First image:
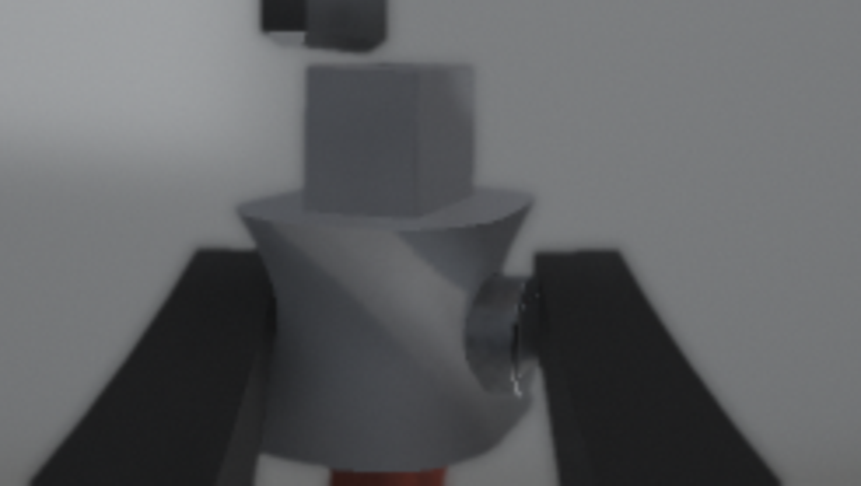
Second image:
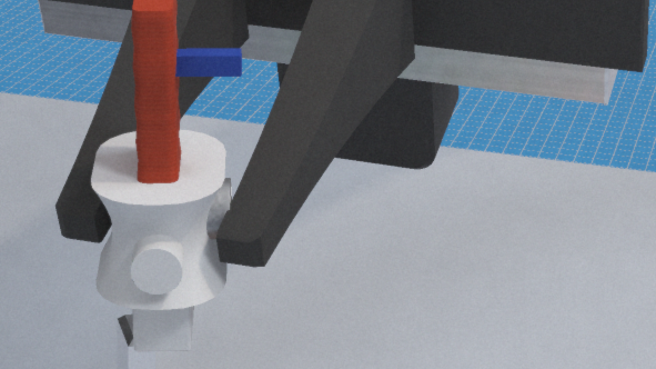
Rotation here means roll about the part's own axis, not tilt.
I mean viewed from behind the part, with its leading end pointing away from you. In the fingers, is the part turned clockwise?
No
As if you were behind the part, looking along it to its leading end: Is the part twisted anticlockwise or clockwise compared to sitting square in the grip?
Anticlockwise
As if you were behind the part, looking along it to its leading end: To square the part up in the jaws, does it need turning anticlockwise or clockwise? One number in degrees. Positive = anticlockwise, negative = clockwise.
-19
